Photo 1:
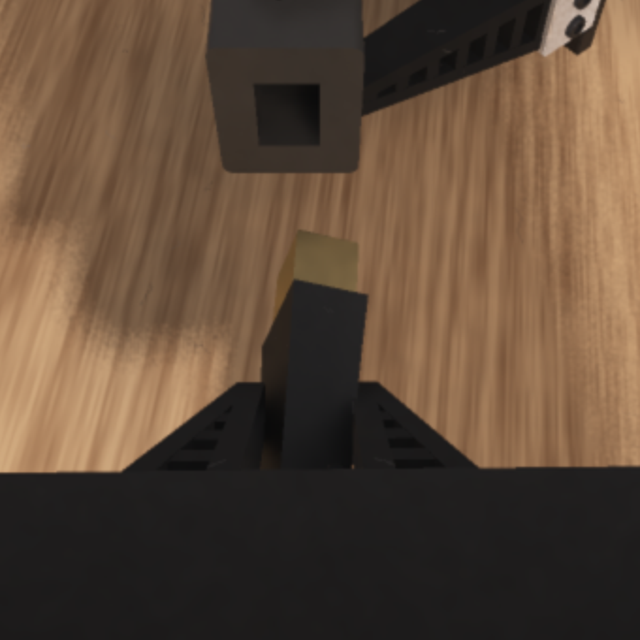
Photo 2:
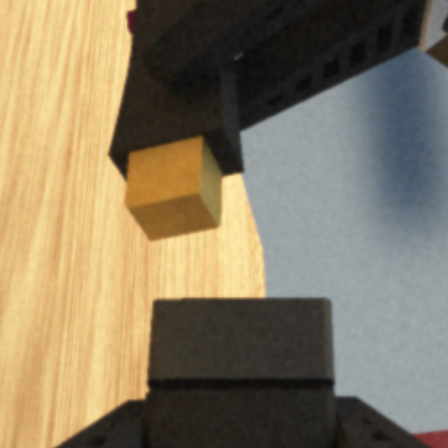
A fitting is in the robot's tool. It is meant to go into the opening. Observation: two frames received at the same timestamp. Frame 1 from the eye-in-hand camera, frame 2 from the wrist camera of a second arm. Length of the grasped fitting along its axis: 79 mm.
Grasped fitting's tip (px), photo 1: (317, 258)
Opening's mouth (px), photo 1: (288, 116)
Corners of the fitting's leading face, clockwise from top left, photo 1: (298, 229), (356, 242), (333, 284), (279, 272)
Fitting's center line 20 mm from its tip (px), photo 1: (309, 363)
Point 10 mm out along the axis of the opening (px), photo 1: (287, 161)
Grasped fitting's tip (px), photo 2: (173, 218)
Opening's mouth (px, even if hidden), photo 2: (244, 333)
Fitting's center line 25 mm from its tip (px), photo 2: (180, 114)
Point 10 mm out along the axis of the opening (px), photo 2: (245, 282)
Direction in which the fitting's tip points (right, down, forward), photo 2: [0.01, 0.87, -0.49]
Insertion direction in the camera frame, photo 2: [0.00, 0.90, -0.43]
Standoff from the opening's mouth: 20.1 mm
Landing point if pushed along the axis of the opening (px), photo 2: (167, 321)
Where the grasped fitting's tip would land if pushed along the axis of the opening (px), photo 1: (316, 167)
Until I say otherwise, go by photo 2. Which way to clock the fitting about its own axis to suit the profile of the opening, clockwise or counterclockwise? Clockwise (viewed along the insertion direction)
Counterclockwise
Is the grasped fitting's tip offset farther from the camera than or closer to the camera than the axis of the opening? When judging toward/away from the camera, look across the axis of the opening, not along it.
Closer
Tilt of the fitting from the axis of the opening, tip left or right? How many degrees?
0.3° right
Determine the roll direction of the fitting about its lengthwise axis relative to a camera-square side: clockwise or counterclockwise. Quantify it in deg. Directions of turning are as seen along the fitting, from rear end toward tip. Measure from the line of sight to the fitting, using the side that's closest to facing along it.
25.3° clockwise
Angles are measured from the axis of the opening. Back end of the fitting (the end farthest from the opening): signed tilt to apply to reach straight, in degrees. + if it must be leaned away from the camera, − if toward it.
-3.9°
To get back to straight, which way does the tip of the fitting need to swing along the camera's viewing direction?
Away from the camera
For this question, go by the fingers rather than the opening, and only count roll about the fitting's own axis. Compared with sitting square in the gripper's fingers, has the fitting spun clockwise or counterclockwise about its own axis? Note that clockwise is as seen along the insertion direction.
Clockwise
